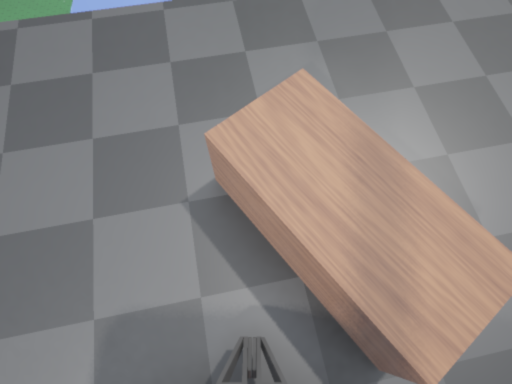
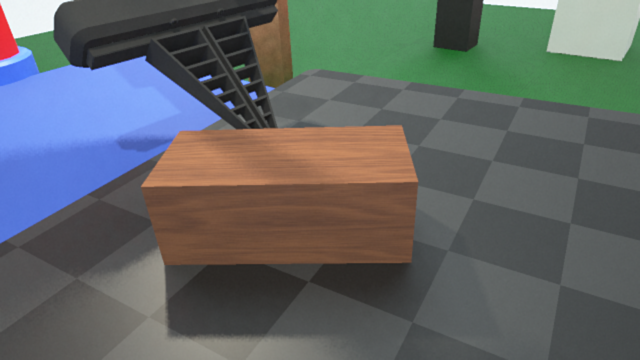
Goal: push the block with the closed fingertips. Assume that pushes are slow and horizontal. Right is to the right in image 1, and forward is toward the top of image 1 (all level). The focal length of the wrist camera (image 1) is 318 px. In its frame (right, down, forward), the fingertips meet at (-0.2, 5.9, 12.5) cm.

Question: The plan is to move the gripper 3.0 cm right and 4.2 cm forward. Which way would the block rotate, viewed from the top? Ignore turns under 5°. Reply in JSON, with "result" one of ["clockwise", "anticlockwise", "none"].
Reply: {"result": "none"}
